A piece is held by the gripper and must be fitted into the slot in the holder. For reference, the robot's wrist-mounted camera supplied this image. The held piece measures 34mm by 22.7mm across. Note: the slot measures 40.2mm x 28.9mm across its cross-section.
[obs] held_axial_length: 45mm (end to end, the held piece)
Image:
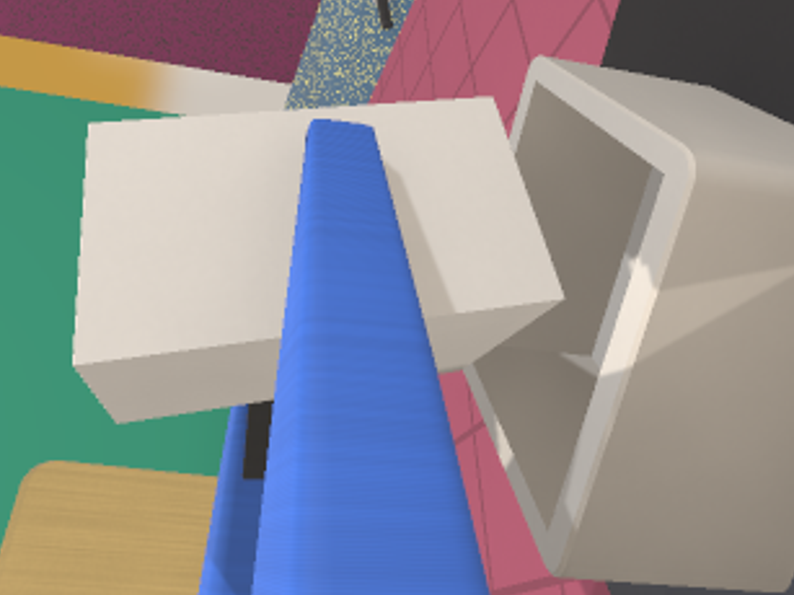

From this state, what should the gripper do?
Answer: Swing the piece's rear end 13° toward the top of the picture, pivoting on its leading end. Twist it 39° anticlockwise, as seen from its rear end. Shift the piece 3 mm toward the bottom of the picture and 5 mm toward the viewer. Then push it straight in.
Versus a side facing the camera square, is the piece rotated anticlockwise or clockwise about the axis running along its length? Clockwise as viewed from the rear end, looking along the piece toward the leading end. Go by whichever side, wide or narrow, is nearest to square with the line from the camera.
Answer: anticlockwise
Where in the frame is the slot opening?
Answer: (540, 276)
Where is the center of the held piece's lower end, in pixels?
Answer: (475, 244)
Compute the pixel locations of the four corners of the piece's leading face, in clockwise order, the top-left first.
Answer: (493, 96), (565, 298), (460, 370), (420, 210)
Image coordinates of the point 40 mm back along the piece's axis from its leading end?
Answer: (148, 281)
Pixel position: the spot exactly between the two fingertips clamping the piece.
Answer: (305, 201)
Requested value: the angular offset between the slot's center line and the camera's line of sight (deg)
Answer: 62°
